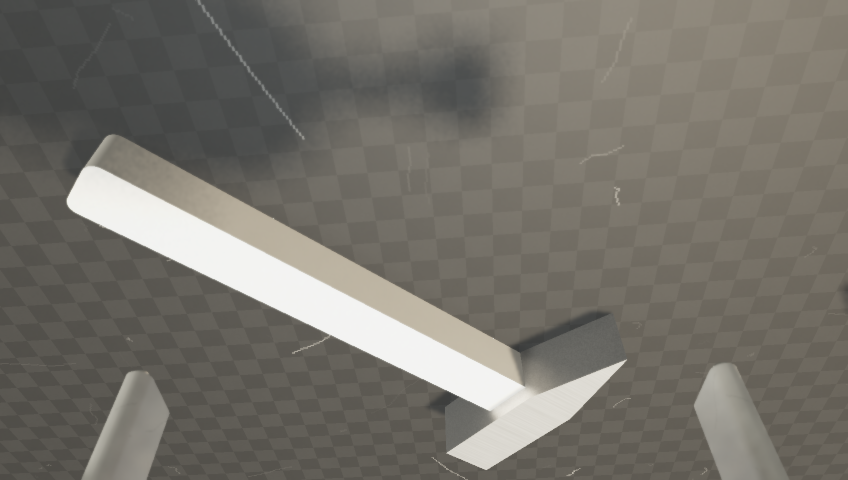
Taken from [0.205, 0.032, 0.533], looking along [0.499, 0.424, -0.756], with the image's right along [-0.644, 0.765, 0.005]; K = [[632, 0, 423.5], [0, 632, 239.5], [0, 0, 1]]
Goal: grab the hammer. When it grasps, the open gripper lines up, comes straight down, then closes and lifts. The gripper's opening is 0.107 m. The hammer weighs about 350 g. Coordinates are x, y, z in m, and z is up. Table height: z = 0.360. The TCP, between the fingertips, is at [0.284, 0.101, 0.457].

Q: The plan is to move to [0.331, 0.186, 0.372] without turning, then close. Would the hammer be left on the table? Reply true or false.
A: true

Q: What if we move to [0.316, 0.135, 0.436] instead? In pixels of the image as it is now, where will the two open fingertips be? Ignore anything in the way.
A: [251, 429] and [644, 424]

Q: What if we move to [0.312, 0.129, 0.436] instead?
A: [241, 414] and [644, 408]

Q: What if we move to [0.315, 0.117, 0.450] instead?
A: [177, 453] and [618, 447]

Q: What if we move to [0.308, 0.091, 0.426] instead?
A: [122, 317] and [551, 311]
